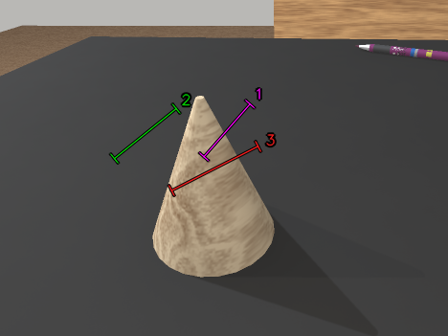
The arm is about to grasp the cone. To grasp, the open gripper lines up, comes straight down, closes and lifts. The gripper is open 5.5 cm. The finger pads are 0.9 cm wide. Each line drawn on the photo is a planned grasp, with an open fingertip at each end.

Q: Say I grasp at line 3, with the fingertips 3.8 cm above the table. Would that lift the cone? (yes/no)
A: yes
